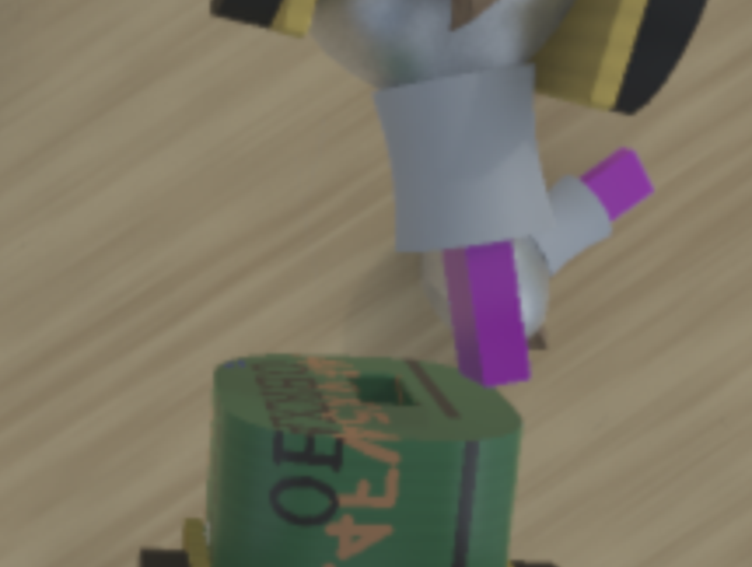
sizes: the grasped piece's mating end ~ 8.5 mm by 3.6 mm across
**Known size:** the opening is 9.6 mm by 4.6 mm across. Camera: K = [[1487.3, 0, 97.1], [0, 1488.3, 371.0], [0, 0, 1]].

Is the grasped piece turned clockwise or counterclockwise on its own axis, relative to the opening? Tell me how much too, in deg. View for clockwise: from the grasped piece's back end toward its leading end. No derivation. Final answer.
0 deg
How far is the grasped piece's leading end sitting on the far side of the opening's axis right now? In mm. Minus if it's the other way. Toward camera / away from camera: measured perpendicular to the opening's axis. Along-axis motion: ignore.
-10
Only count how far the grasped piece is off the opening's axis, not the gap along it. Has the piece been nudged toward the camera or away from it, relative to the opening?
Toward it
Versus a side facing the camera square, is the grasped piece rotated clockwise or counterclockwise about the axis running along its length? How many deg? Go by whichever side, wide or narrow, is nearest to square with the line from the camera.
13 deg counterclockwise
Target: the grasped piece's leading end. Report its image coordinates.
(494, 377)
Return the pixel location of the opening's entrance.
(380, 388)
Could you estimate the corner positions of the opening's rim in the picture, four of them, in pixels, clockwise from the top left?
(345, 372), (396, 374), (418, 405), (363, 403)
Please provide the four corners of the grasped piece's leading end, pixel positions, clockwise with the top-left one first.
(460, 374), (502, 367), (529, 380), (485, 387)
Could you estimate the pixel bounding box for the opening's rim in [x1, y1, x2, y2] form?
[345, 372, 418, 405]
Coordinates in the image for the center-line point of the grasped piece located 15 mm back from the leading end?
(467, 188)
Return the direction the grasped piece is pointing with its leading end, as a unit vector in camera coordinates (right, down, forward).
[0.17, 0.98, 0.12]
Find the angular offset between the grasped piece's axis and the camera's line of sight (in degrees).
81
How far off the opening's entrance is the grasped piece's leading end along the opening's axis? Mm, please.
4 mm
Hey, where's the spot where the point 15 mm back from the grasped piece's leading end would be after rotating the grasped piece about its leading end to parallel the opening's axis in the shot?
(515, 187)
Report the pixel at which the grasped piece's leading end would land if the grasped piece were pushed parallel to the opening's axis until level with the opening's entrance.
(488, 431)
